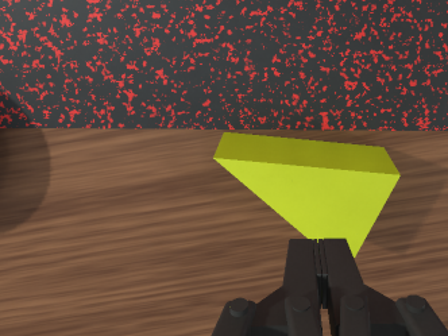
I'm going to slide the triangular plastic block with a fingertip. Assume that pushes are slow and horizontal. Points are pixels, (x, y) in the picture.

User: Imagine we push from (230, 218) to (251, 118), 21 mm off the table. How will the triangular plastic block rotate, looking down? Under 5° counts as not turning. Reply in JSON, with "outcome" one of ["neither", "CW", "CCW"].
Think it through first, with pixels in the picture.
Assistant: In the picture, it goes mostly up.
The center of mass is at (318, 185).
The push's line passes left of the center of mass.
Pushing up, left of the center of mass, turns it clockwise.
Answer: {"outcome": "CW"}
